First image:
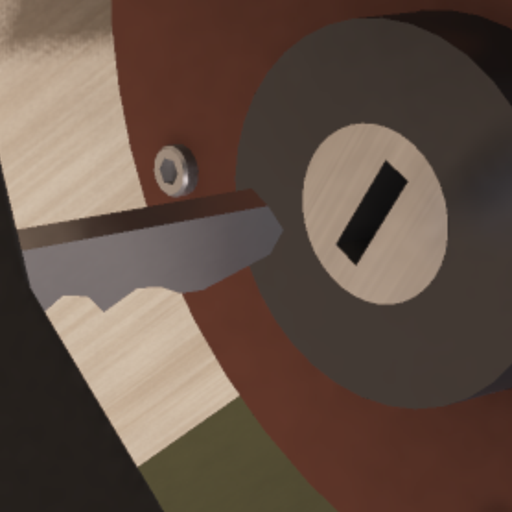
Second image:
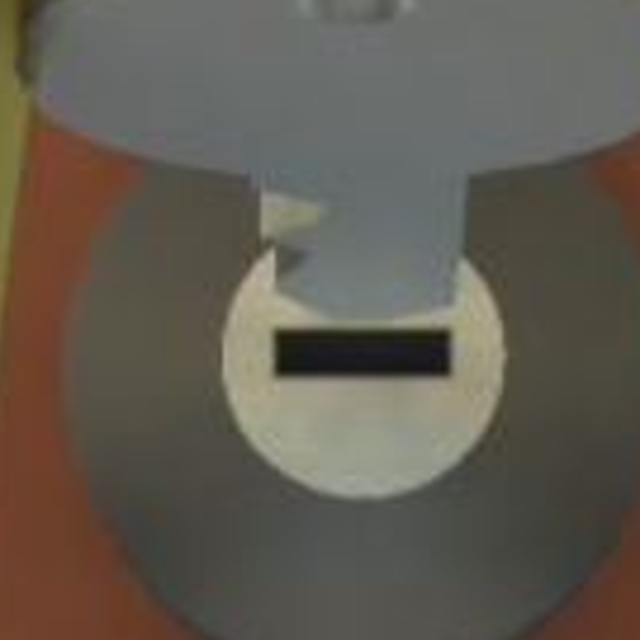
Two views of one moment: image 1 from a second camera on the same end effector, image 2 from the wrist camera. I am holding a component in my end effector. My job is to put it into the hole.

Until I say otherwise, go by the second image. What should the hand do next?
It's lined up and straight, so guide it straight in.
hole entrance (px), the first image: [371, 213]
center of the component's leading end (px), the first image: [268, 233]
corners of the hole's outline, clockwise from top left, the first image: [386, 159], [409, 181], [356, 266], [335, 244]
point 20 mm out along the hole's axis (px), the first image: [170, 251]
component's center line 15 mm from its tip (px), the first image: [108, 264]
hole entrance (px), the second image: [363, 353]
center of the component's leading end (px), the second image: [362, 300]
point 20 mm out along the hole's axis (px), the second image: [363, 246]
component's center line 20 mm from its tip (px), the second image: [359, 176]
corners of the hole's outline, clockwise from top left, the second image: [273, 327], [452, 327], [453, 378], [272, 378]
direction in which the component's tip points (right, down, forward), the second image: [0.01, 0.47, 0.88]
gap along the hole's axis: 10.6 mm
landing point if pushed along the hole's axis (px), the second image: [362, 353]
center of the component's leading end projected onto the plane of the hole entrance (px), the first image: [370, 214]
